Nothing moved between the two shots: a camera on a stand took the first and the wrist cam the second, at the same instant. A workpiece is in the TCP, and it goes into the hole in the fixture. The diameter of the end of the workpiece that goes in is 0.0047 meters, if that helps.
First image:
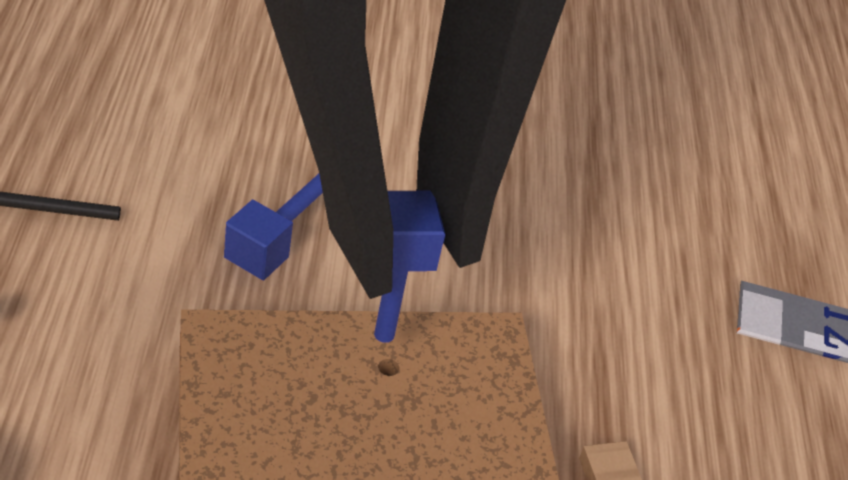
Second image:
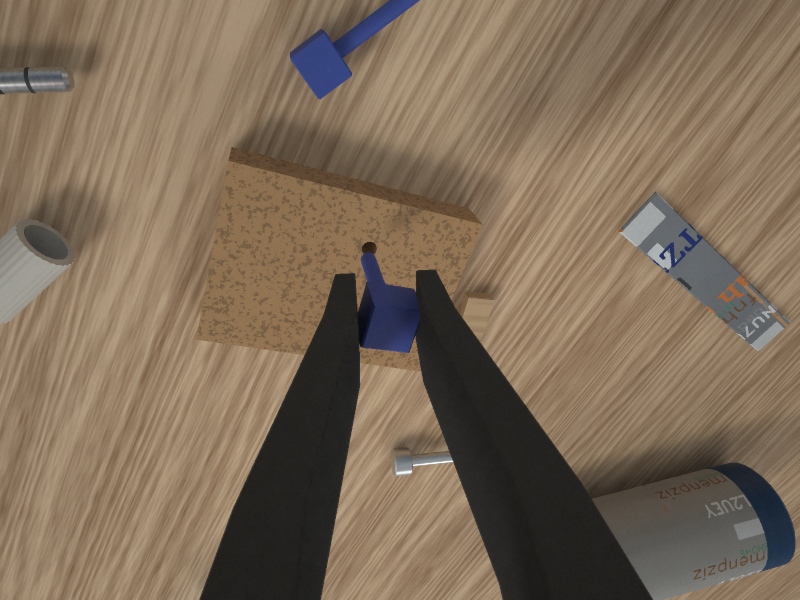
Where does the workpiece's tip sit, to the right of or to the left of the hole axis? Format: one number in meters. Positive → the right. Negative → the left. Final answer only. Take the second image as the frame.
-0.0015
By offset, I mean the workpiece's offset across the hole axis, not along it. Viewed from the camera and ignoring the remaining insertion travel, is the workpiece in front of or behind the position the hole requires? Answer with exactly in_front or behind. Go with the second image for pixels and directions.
in_front
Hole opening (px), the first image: x=388, y=367
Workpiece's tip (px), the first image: x=384, y=334
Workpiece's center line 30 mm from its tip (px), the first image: x=402, y=243
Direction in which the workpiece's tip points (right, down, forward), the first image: [-0.15, 0.69, 0.70]
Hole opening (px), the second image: x=369, y=248
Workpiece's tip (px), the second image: x=368, y=259
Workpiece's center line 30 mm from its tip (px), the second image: x=385, y=309
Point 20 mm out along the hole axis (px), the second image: x=379, y=277
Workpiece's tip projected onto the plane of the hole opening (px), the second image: x=363, y=244
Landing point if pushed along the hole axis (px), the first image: x=378, y=364
